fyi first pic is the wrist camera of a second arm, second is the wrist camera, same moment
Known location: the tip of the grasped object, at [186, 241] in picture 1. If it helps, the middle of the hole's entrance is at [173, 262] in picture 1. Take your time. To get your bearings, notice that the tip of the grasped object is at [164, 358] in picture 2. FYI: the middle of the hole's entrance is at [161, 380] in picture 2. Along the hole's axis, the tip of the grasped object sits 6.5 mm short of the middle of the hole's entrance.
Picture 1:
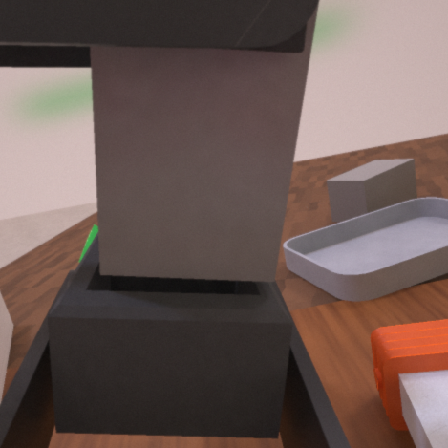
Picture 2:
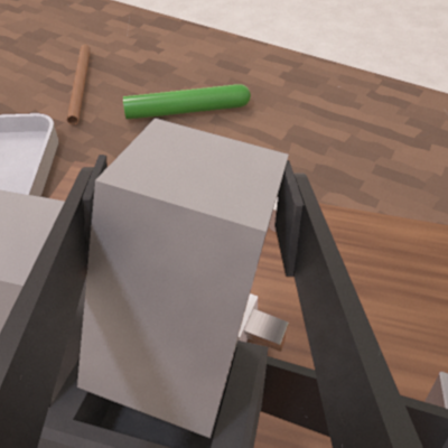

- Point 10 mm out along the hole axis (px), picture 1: [174, 228]
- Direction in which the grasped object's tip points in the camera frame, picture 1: [-0.03, 0.89, 0.46]
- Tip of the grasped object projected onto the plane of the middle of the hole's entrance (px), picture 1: [185, 263]
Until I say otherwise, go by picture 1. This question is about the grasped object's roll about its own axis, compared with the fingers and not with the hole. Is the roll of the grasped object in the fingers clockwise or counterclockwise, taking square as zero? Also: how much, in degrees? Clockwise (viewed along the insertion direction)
15 degrees clockwise
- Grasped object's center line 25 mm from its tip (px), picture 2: [175, 301]
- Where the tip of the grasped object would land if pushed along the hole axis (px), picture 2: [164, 372]
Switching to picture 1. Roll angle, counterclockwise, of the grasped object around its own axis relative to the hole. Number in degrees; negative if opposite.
-1
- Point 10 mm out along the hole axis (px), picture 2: [161, 358]
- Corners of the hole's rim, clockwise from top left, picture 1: [109, 239], [237, 242], [260, 295], [85, 290]
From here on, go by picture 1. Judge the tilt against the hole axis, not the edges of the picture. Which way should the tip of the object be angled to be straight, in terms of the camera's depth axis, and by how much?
Toward the camera, 8°
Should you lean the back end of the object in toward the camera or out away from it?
away
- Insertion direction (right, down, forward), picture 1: [-0.03, 0.94, 0.33]
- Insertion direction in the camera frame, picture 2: [-0.02, 0.90, 0.43]
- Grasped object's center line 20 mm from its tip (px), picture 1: [190, 171]
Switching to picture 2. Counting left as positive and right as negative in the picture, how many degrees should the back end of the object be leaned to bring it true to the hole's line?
8°
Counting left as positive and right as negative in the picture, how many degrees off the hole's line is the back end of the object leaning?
-8°
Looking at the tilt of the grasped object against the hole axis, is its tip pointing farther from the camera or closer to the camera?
Farther
